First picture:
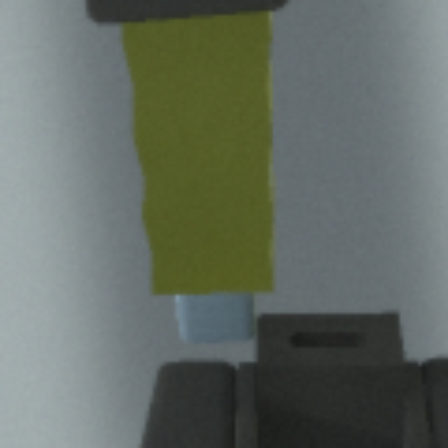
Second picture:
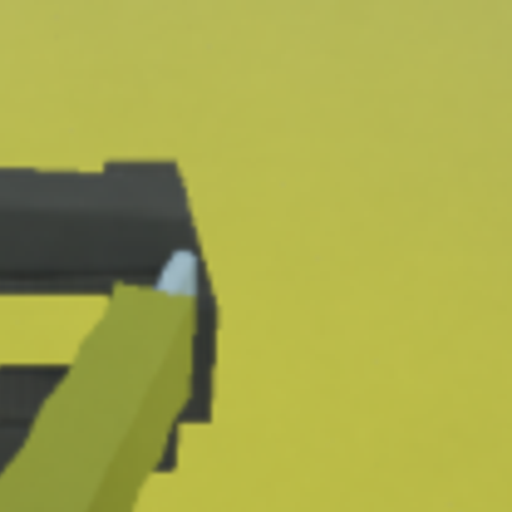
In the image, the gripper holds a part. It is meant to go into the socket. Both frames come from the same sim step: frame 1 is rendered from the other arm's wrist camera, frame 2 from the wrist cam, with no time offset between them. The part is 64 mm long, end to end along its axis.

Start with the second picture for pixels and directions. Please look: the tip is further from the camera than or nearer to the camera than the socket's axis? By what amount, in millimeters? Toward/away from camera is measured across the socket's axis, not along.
Nearer, 11.3 mm

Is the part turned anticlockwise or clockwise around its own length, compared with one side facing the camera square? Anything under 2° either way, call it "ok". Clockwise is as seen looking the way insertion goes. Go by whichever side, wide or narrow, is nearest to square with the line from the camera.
Anticlockwise

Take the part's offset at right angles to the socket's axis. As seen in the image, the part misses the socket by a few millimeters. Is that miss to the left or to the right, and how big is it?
To the right, 3.4 mm

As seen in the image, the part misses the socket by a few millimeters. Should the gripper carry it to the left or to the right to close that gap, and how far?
To the left, 3.4 mm

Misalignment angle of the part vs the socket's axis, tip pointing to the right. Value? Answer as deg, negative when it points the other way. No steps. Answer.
+21
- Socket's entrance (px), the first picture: [329, 339]
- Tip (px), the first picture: [218, 332]
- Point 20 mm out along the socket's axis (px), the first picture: [330, 173]
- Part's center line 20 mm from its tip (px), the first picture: [210, 213]
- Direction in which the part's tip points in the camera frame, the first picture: [0.00, 0.61, 0.79]
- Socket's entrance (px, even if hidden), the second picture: [171, 369]
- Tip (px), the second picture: [183, 282]
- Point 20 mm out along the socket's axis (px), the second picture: [193, 474]
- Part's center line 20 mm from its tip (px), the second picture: [133, 378]
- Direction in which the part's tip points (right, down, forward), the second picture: [0.37, -0.36, 0.86]
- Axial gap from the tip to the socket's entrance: 0.6 mm
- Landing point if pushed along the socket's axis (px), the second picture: [182, 280]
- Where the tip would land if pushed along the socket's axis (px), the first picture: [218, 337]

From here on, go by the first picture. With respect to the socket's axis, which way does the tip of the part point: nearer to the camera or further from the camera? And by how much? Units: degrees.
Further, 21°

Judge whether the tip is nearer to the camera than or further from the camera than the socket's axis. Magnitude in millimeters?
Further, 0.7 mm
